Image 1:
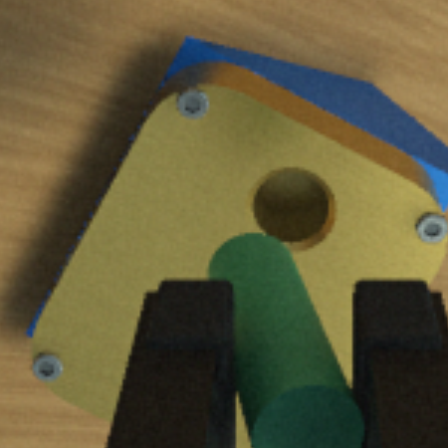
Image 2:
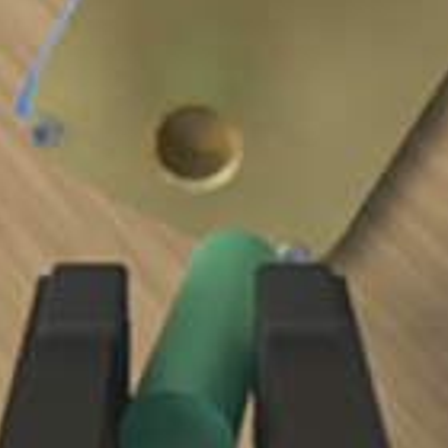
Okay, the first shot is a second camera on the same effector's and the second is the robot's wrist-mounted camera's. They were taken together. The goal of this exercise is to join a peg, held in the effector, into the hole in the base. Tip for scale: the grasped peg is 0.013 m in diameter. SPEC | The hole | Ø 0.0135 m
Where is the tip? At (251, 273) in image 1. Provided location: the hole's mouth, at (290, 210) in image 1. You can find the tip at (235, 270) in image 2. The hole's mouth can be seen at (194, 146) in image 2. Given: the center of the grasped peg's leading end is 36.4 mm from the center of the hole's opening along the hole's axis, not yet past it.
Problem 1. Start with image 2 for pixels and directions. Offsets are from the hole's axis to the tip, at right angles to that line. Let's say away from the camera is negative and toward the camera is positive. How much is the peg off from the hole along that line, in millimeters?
-5 mm
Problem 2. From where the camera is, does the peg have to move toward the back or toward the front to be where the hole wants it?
front
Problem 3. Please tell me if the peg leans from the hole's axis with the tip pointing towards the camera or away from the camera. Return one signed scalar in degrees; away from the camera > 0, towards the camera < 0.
0
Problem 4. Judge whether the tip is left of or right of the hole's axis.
Right
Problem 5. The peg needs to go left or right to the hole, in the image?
Left
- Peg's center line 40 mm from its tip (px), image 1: (303, 421)
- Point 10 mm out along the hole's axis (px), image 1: (290, 233)
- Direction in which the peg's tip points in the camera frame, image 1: [-0.18, -0.31, 0.93]
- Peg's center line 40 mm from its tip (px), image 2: (181, 428)
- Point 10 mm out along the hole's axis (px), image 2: (194, 168)
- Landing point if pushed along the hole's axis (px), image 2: (228, 174)
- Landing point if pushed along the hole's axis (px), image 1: (258, 183)
